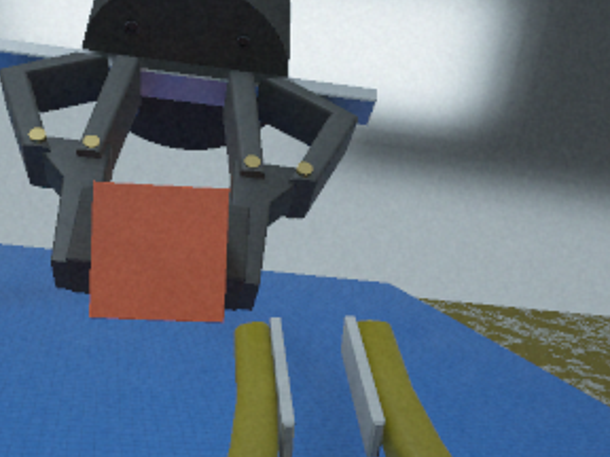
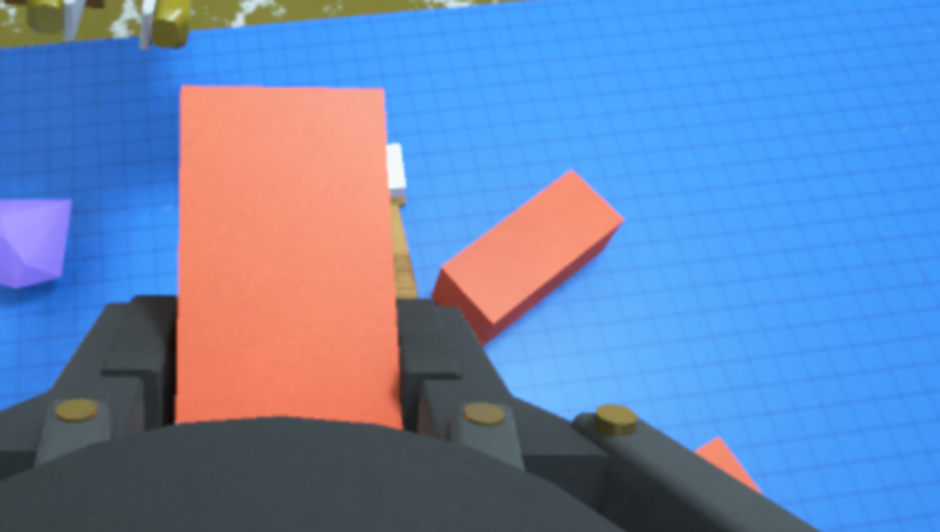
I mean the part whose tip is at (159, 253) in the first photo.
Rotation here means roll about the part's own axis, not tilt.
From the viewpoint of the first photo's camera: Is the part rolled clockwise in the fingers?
no
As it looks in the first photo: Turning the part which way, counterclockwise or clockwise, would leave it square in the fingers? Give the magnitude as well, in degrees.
4.3° clockwise
